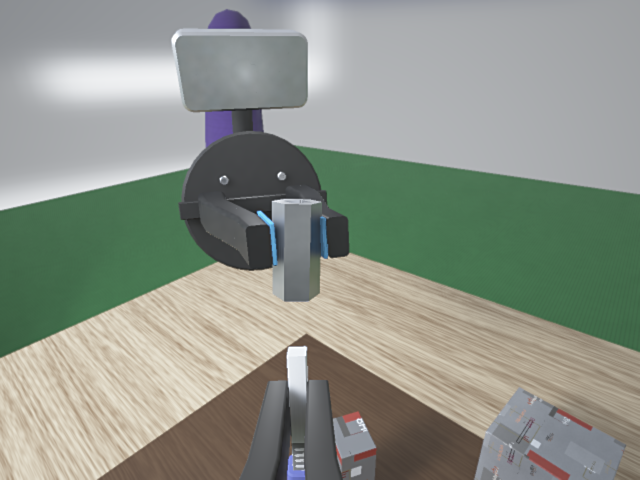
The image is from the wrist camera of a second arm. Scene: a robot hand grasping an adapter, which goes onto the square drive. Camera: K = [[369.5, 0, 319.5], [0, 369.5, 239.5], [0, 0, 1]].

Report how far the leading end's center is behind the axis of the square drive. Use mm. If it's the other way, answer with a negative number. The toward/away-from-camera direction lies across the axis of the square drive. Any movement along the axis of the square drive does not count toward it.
-1.9
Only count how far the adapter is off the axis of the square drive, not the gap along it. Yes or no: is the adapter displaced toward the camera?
Yes
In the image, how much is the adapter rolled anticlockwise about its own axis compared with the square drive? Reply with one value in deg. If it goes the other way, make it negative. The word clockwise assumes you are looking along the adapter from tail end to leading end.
35.0
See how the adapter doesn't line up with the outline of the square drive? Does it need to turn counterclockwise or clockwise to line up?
clockwise
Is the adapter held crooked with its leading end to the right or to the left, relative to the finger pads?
Left
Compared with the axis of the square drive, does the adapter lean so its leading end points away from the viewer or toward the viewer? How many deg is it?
0.3° away
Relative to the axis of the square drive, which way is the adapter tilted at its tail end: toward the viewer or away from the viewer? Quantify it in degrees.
0.3° toward
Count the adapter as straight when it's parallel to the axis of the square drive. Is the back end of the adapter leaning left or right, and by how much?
Right, 3.0°
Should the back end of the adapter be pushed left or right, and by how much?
Left, 3.0°
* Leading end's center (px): (296, 294)
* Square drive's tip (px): (297, 351)
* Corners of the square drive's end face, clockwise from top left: (288, 347), (306, 346), (305, 356), (286, 356)
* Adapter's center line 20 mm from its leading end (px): (296, 234)
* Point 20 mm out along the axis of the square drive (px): (294, 296)
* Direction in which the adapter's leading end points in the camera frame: [-0.03, 0.98, 0.22]
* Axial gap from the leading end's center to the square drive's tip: 21.6 mm
